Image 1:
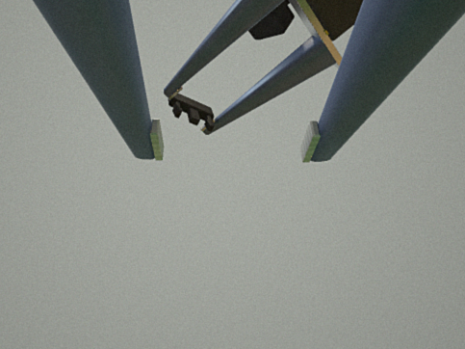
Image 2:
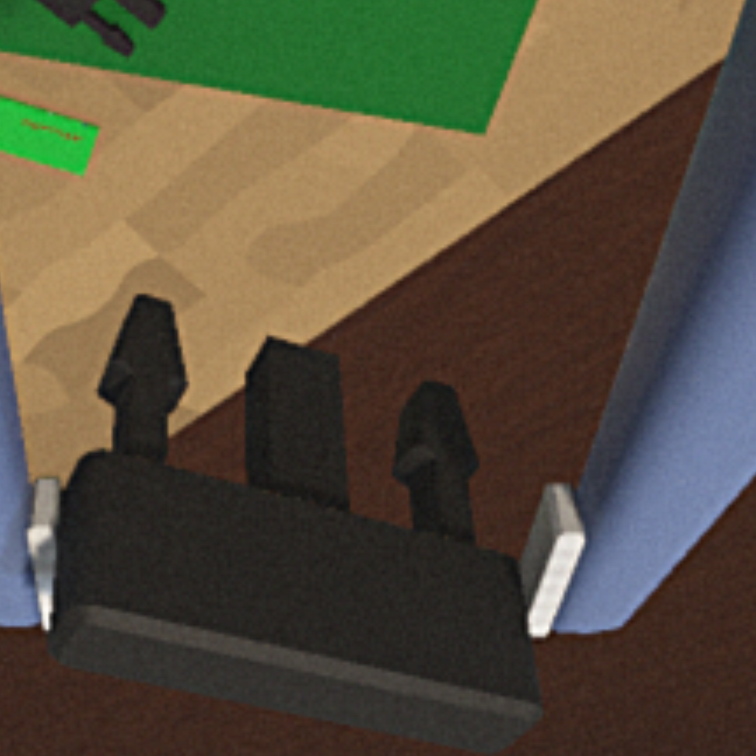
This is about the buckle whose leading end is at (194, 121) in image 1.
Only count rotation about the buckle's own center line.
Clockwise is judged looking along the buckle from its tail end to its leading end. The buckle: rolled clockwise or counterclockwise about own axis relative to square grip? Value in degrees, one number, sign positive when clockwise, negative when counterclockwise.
21
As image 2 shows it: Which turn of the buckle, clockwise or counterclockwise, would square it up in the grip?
counterclockwise
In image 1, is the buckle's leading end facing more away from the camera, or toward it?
toward
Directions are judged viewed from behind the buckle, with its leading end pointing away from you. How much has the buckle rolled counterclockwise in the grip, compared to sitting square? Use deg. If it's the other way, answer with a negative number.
-21
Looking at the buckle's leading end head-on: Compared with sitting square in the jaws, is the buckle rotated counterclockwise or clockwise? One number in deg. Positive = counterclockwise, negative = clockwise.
21
